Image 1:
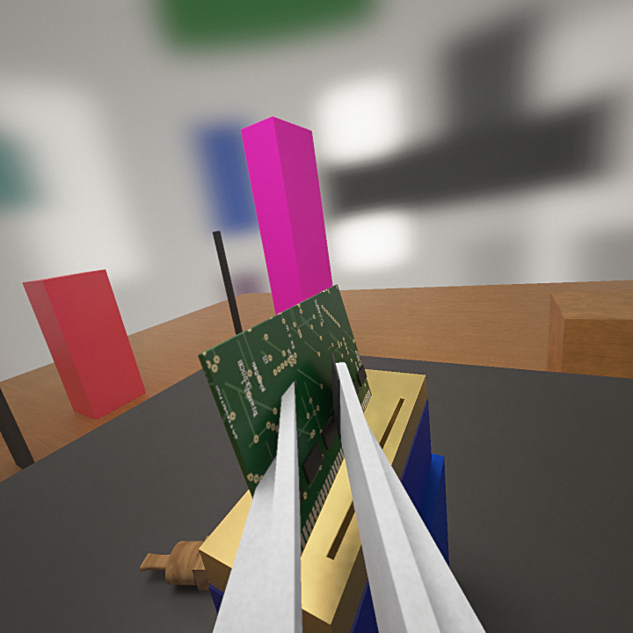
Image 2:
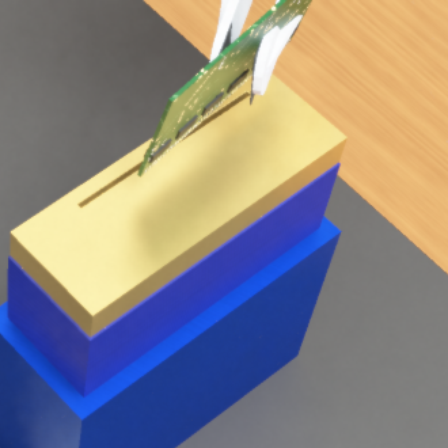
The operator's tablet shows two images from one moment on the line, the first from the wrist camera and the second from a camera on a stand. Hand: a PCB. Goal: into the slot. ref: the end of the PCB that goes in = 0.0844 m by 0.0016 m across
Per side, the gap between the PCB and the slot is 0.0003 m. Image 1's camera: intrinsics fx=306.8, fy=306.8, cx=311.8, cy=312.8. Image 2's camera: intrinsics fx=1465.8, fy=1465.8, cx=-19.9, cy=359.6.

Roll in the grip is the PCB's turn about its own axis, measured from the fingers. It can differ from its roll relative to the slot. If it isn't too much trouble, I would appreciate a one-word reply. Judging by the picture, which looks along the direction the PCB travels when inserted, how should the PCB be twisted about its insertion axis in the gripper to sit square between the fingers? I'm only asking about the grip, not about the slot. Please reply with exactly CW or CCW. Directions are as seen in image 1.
CCW
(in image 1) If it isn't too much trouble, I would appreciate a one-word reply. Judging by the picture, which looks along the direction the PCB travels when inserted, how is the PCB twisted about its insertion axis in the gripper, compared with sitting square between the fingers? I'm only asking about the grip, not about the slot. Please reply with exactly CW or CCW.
CW
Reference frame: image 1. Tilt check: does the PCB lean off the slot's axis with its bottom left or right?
right
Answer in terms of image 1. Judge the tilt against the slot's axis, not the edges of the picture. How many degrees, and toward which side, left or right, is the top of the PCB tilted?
10 degrees, left
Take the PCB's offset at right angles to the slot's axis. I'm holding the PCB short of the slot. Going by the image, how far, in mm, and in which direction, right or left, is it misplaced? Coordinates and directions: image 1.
12 mm, left
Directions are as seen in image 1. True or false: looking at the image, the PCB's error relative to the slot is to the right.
False
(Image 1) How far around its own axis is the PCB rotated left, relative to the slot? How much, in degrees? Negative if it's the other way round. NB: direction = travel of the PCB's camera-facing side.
-7
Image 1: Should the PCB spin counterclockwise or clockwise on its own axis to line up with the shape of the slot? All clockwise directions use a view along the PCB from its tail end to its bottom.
clockwise
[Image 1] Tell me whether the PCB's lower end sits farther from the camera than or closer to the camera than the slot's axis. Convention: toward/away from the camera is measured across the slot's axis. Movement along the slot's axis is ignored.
closer
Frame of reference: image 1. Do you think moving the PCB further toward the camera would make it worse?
Yes
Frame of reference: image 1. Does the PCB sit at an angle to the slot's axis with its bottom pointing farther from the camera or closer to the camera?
closer
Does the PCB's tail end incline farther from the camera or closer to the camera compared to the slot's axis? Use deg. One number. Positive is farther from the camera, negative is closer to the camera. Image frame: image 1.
7
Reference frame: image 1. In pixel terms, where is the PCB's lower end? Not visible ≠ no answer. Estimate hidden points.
[343, 455]
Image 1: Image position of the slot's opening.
[376, 454]
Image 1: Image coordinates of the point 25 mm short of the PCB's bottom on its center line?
[321, 388]
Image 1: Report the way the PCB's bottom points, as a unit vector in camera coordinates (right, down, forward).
[0.31, 0.94, 0.13]
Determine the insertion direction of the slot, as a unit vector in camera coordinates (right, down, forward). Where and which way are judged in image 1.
[0.15, 0.95, 0.26]
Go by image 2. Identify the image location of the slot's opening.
[166, 147]
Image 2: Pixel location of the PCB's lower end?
[215, 106]
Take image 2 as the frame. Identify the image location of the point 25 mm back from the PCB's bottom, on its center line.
[232, 70]
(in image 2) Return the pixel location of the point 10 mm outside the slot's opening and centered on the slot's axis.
[168, 130]
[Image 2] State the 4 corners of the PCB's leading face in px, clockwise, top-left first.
[140, 171], [283, 42], [286, 44], [143, 174]
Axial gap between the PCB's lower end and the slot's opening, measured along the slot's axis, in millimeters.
14 mm
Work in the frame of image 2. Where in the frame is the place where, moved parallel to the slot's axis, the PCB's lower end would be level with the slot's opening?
[210, 130]
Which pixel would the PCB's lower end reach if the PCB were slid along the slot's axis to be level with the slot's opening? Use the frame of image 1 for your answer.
[348, 487]
